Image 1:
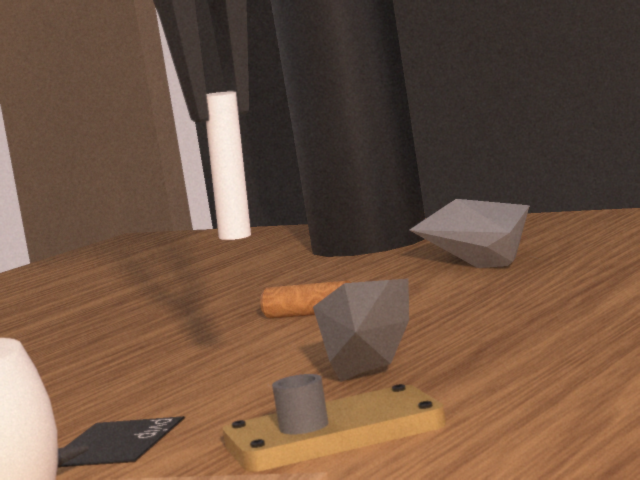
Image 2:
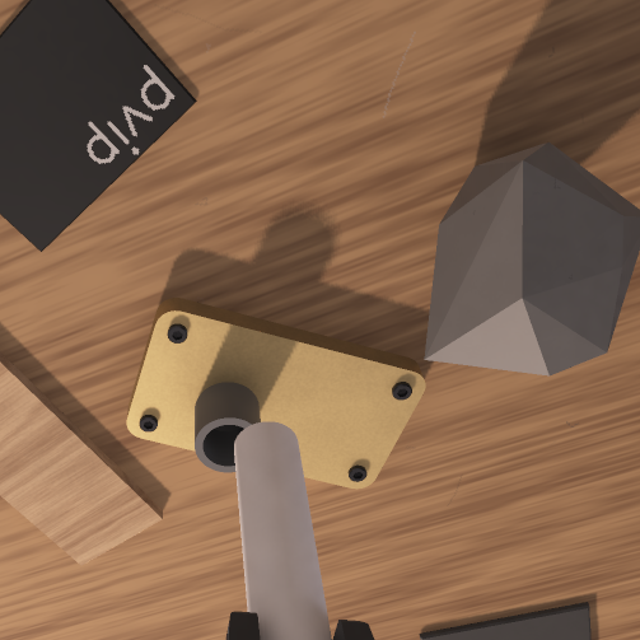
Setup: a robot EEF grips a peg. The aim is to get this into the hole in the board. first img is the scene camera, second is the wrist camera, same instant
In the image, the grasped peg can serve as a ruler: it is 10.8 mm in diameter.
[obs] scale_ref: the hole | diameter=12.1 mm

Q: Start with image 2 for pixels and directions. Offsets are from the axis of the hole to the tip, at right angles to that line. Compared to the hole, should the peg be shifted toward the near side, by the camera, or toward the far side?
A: Toward the far side, 32.8 mm.

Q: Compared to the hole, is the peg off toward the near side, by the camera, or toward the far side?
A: Toward the near side, 32.8 mm.

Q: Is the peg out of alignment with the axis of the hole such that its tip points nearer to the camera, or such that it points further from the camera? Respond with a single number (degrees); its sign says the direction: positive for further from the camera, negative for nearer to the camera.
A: -4

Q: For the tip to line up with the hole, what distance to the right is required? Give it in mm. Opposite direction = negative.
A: -7.2

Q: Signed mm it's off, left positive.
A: -7.2 mm

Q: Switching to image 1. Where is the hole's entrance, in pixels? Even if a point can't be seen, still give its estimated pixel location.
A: (296, 381)

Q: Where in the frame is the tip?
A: (234, 236)

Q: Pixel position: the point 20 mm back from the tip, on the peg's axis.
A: (228, 177)

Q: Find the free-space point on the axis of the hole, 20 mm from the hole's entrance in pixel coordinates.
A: (287, 320)

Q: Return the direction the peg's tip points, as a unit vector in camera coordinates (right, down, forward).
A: [0.09, 0.97, 0.20]

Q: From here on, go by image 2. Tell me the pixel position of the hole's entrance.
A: (228, 445)

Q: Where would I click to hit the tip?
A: (265, 446)

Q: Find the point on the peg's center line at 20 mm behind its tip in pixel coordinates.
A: (276, 532)

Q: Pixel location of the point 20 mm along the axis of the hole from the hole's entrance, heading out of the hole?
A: (231, 501)

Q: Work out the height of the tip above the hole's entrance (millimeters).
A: 44.9

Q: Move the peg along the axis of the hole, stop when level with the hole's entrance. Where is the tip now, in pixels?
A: (252, 318)

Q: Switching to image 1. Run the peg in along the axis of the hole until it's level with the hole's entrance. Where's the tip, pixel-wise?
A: (256, 365)

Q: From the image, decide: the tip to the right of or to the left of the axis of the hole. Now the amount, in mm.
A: 12.3 mm left
